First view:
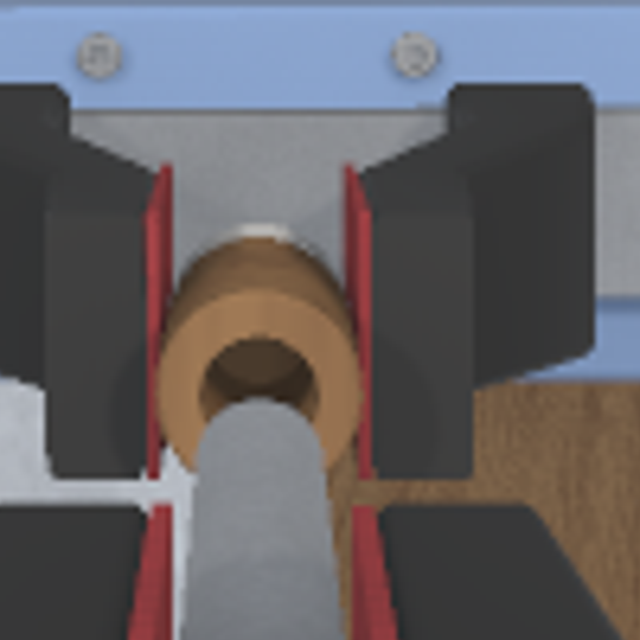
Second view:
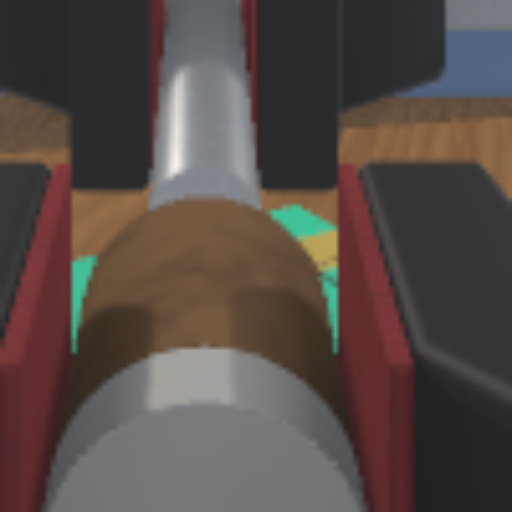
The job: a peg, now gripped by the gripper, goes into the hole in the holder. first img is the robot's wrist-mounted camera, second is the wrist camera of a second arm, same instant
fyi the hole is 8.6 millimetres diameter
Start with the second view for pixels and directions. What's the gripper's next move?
It's lined up and straight, so slide it straight in.
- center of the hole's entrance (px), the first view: (259, 396)
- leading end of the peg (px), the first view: (259, 463)
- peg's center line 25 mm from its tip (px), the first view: (261, 628)
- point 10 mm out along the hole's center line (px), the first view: (259, 441)
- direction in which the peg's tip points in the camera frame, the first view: [0.03, -0.01, 1.00]
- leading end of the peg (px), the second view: (204, 223)
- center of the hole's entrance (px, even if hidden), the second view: (204, 317)
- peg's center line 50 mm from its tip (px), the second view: (204, 33)
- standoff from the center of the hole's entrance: 14.4 mm
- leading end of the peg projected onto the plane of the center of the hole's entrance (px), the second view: (204, 317)
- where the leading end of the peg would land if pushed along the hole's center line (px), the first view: (259, 396)
